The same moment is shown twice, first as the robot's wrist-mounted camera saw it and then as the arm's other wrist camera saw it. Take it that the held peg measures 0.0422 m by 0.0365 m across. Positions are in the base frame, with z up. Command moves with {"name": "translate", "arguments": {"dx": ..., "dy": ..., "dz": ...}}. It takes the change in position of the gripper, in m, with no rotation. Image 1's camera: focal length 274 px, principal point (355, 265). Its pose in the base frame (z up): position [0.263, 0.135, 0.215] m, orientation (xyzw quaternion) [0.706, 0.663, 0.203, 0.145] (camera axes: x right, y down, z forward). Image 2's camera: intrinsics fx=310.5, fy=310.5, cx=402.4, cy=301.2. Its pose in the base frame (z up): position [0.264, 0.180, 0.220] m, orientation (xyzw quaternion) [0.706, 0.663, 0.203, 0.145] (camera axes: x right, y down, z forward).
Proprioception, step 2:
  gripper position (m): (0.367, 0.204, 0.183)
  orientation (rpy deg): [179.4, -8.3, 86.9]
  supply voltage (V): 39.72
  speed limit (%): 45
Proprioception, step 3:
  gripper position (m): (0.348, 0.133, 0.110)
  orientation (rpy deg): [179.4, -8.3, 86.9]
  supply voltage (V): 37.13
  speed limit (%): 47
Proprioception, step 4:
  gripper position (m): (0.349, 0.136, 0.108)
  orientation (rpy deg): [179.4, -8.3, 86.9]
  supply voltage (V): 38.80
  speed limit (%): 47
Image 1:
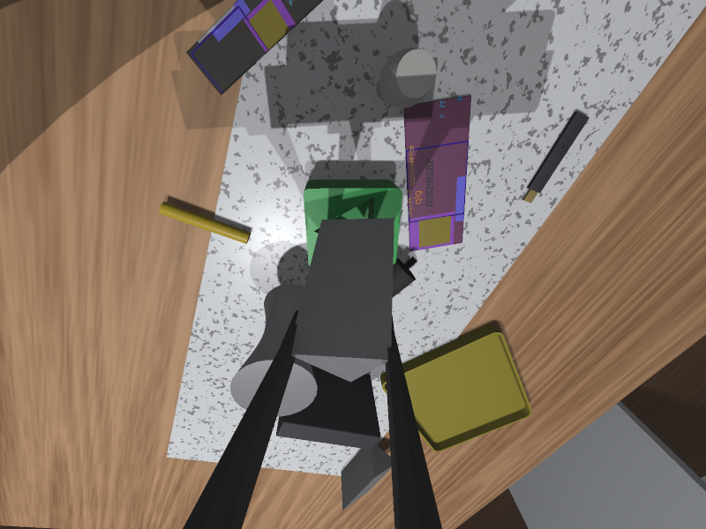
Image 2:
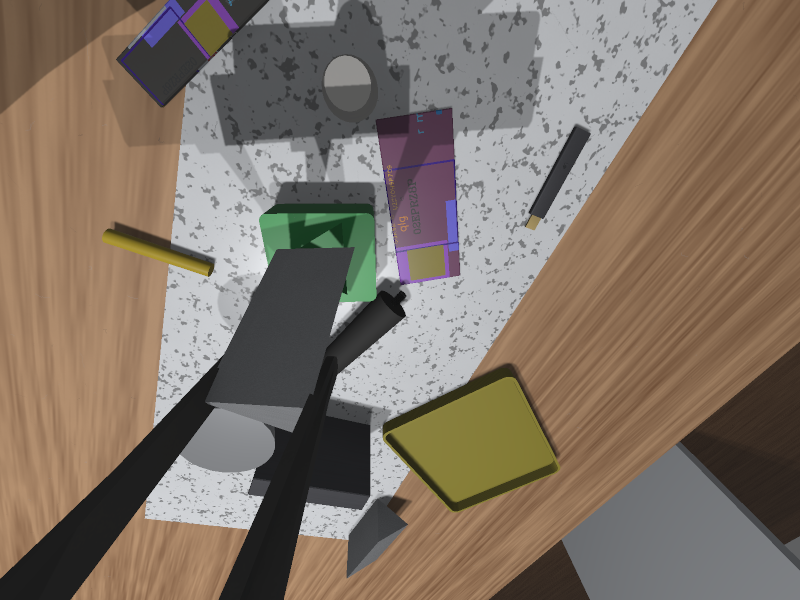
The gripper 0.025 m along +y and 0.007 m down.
{"name": "translate", "arguments": {"dx": 0.000, "dy": 0.025, "dz": -0.007}}
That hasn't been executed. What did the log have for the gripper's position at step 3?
(0.348, 0.133, 0.110)
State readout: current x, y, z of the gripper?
(0.349, 0.136, 0.108)
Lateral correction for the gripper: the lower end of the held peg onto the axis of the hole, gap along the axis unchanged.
{"name": "translate", "arguments": {"dx": 0.003, "dy": -0.003, "dz": 0.000}}
